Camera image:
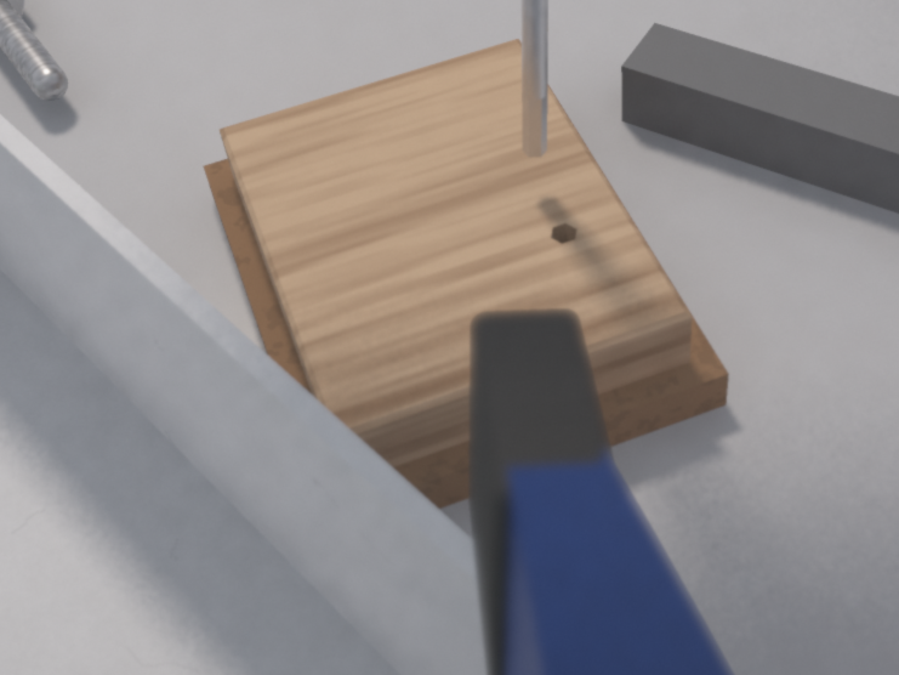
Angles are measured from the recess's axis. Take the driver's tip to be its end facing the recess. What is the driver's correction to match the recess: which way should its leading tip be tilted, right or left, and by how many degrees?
Right, 3 degrees

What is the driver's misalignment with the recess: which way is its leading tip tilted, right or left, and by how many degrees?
Left, 3 degrees

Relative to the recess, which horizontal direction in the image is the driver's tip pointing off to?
Left

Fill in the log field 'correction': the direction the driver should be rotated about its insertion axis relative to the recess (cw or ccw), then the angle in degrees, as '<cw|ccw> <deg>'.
ccw 20

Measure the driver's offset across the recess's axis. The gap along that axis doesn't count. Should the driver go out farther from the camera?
No

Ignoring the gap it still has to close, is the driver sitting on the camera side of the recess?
No

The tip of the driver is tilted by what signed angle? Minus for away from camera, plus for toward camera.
+3°

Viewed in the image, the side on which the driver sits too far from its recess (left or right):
Left

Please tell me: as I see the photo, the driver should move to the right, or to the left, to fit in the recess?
To the right

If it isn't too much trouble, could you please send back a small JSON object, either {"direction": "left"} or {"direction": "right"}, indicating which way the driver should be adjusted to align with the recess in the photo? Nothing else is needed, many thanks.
{"direction": "right"}
